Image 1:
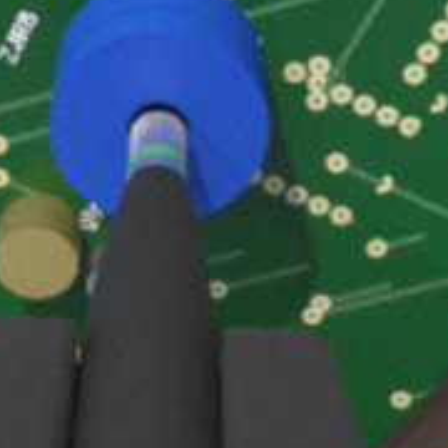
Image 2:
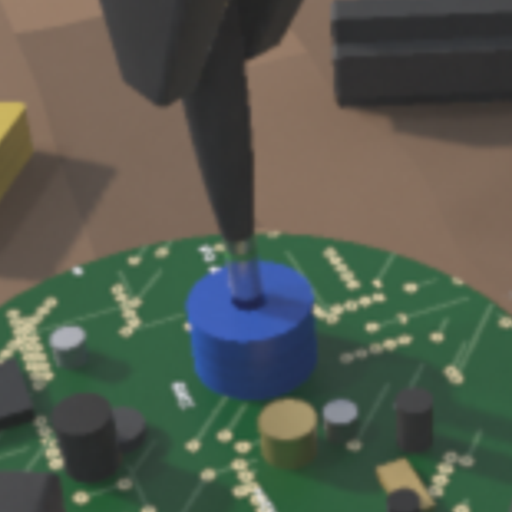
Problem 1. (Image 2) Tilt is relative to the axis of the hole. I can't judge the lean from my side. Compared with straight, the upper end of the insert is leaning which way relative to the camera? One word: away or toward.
away
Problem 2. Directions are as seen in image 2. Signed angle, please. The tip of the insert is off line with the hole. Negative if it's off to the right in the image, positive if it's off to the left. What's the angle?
-3°
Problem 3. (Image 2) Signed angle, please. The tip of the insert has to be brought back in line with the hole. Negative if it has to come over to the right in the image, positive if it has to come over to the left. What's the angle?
3°
